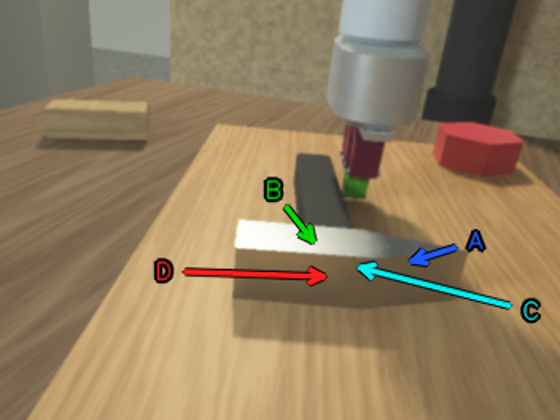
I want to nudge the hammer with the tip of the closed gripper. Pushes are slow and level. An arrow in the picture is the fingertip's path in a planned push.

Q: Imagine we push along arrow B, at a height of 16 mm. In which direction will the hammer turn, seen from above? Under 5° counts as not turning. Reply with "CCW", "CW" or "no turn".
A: CW
